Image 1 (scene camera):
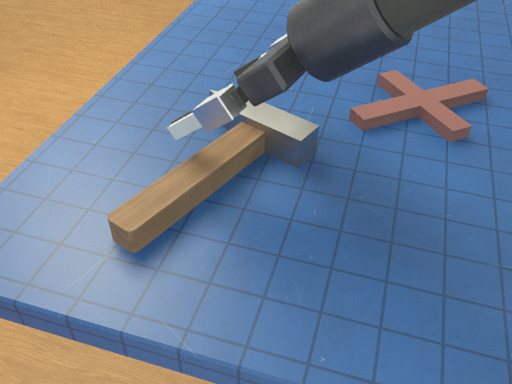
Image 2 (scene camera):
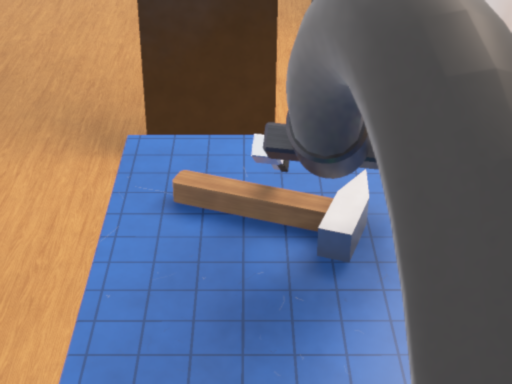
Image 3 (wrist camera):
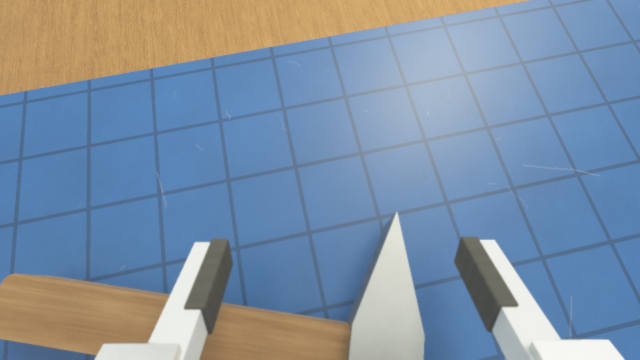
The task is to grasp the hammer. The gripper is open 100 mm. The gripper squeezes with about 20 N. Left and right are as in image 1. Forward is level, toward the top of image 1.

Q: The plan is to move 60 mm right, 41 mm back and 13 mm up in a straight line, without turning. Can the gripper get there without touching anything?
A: Yes
